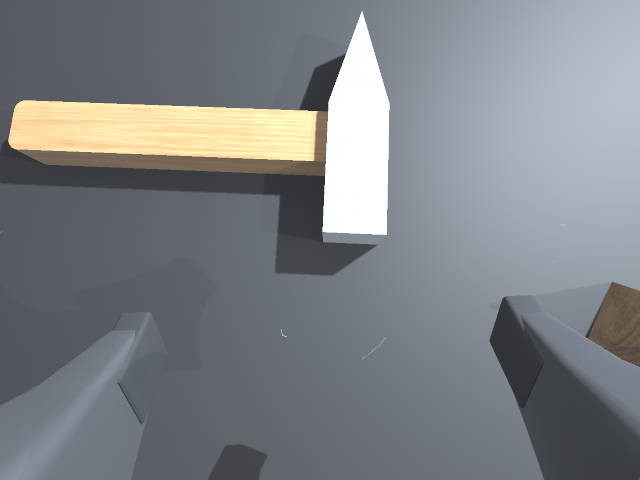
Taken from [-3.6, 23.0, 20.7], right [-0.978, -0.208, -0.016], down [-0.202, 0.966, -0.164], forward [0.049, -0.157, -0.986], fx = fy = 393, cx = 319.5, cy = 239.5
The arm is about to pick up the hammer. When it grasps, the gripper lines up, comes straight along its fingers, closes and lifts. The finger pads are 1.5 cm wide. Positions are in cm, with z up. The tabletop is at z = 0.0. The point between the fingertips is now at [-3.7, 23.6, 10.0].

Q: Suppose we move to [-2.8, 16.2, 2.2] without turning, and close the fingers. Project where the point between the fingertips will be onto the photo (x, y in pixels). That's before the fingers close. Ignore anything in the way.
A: [338, 165]

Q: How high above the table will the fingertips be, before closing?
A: 2.2 cm

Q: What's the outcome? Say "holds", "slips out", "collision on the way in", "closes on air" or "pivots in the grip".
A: holds
